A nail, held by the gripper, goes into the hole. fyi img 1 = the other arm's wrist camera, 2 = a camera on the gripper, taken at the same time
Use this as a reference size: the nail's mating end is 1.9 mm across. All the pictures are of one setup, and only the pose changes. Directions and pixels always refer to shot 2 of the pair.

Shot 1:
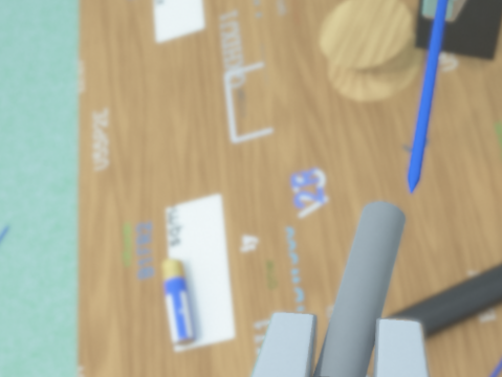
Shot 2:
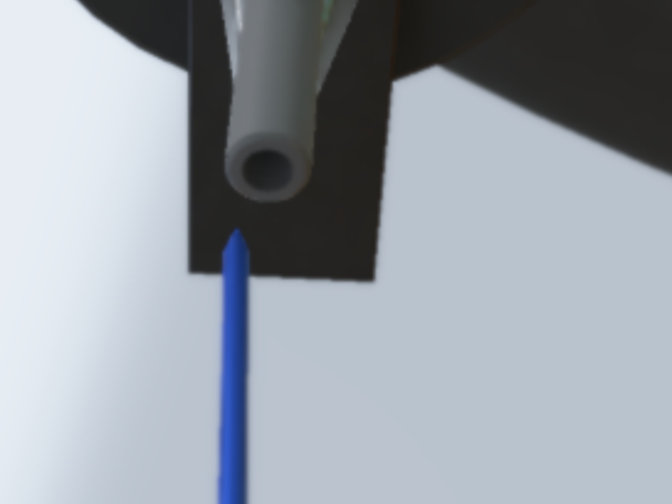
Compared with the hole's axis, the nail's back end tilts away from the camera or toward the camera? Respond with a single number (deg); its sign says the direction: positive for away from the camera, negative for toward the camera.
-4

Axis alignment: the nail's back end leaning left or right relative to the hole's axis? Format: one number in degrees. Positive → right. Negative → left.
3

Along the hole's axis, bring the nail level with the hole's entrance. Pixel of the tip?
(239, 203)

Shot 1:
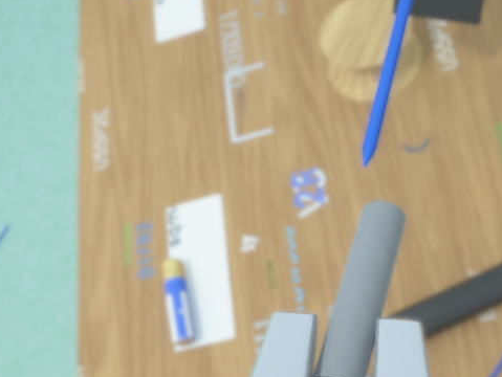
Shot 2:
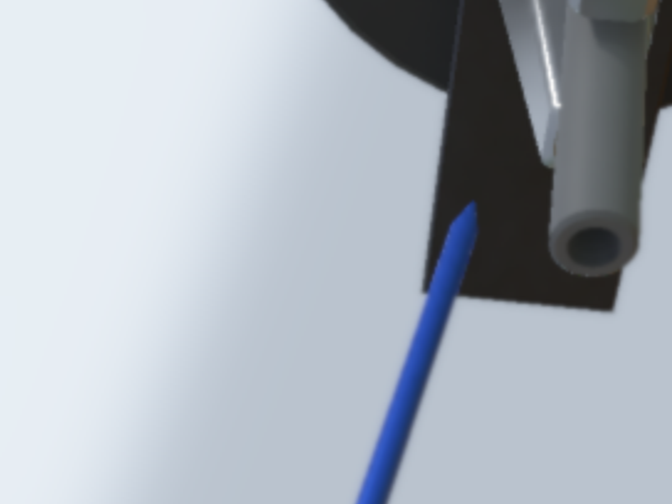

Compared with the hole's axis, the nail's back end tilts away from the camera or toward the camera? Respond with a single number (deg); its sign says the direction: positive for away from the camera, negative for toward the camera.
-2

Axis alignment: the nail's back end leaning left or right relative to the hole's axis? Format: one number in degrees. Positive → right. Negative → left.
-8

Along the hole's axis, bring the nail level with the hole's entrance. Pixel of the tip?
(473, 201)

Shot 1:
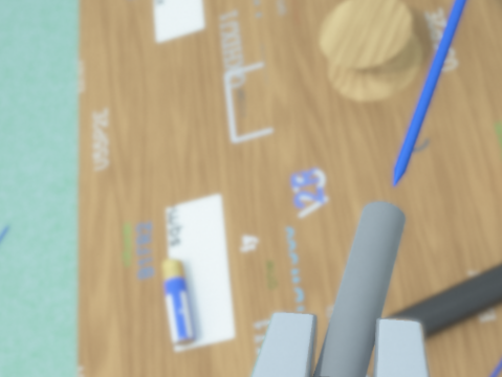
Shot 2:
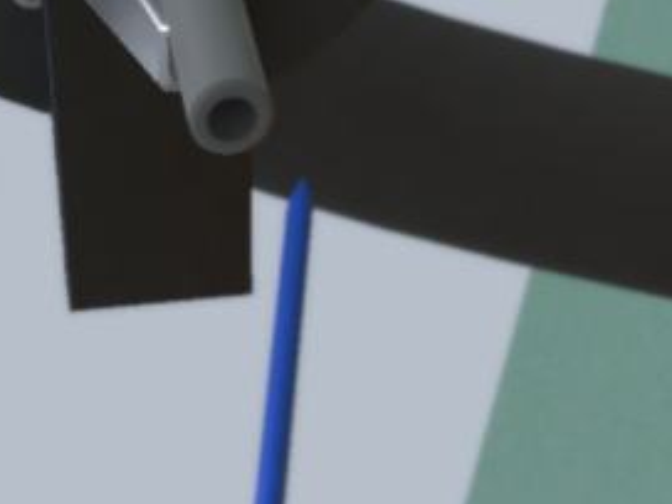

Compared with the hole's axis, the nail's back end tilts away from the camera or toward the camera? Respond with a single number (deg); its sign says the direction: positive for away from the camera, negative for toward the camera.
2

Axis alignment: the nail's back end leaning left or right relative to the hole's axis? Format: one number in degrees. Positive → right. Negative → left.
-14

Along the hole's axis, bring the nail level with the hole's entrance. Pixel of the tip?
(283, 112)

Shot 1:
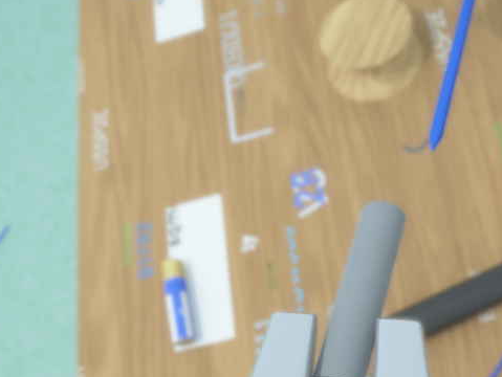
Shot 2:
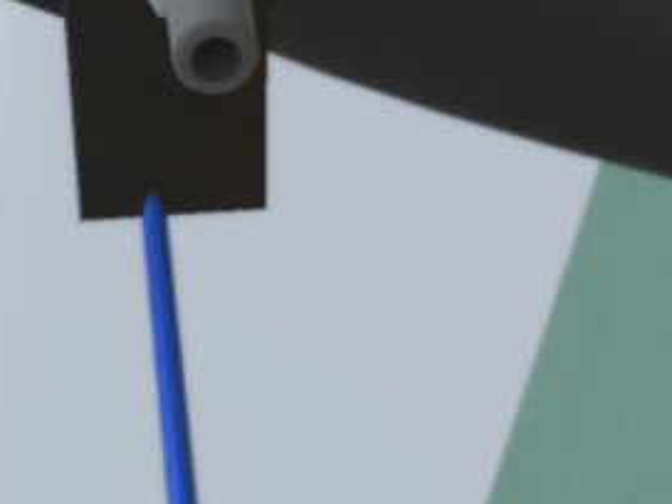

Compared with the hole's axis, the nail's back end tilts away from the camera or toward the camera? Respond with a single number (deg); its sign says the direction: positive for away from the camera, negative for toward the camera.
0

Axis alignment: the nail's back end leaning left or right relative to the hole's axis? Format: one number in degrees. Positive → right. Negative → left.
0

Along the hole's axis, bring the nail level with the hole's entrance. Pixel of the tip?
(144, 119)

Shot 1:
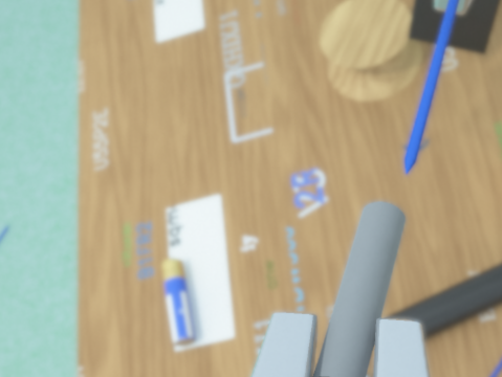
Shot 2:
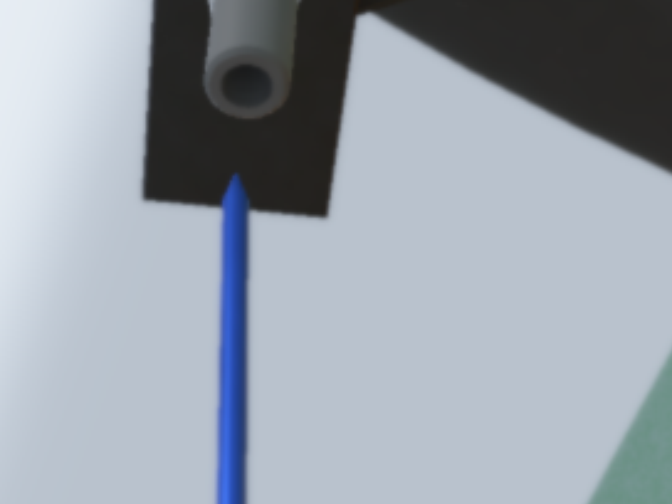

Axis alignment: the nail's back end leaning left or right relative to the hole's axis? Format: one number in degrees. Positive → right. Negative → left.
4

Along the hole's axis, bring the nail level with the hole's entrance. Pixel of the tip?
(243, 103)
